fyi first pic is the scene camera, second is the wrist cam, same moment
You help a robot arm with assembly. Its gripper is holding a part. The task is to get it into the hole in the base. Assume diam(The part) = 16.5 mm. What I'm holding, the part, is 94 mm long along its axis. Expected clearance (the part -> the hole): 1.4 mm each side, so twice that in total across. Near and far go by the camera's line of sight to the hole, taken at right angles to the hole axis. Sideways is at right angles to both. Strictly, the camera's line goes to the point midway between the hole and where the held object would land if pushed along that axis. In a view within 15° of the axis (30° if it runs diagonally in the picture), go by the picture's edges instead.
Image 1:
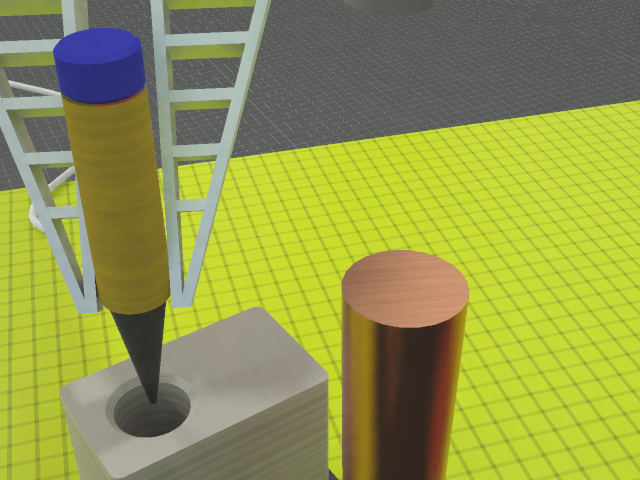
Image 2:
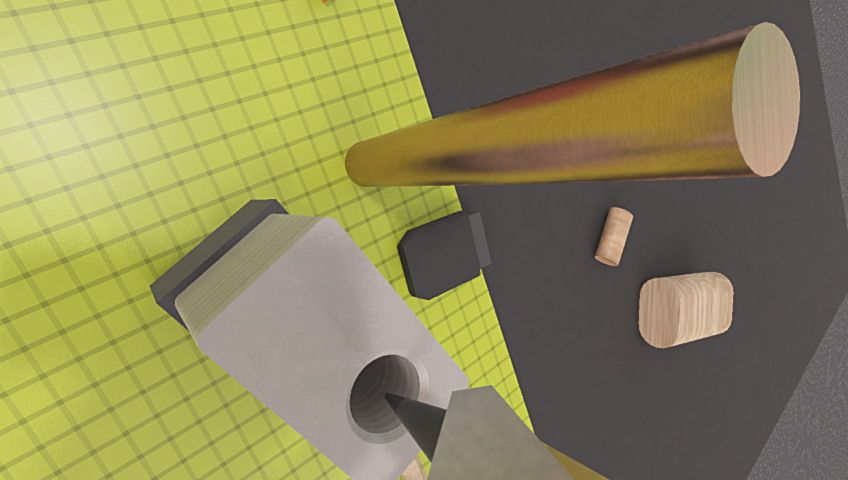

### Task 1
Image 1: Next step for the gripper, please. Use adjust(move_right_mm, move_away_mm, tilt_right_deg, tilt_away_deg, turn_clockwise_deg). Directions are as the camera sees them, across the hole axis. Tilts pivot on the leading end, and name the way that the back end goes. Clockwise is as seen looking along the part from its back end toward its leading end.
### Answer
adjust(-0.5, -0.6, 0, 0, 0)
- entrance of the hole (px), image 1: (151, 404)
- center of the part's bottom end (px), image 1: (153, 401)
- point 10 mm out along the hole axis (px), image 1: (146, 374)
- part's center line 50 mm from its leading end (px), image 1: (127, 236)
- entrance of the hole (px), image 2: (389, 396)
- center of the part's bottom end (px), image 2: (387, 396)
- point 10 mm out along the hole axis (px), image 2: (411, 411)
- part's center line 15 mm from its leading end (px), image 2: (421, 420)
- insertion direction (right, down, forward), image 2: [-0.54, -0.07, 0.84]
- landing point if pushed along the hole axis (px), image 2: (387, 395)
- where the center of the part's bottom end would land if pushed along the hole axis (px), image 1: (153, 402)
